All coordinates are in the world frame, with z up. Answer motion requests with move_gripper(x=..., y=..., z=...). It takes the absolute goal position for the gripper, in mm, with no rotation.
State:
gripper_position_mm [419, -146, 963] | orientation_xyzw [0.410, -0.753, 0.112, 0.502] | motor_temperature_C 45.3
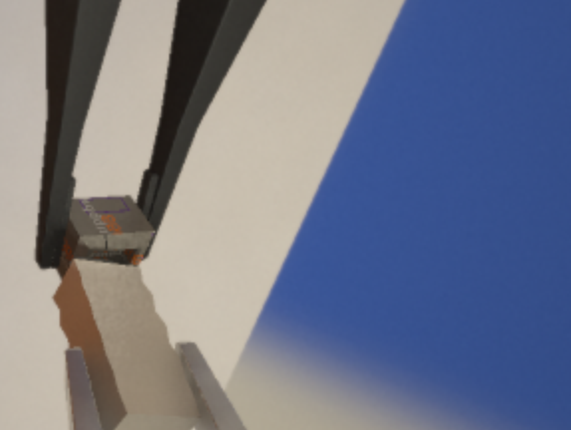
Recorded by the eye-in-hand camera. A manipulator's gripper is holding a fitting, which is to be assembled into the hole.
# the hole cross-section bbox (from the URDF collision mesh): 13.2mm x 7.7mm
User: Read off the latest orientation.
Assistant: [0.410, -0.753, 0.112, 0.502]

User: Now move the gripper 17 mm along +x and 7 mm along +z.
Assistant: move_gripper(x=436, y=-146, z=970)
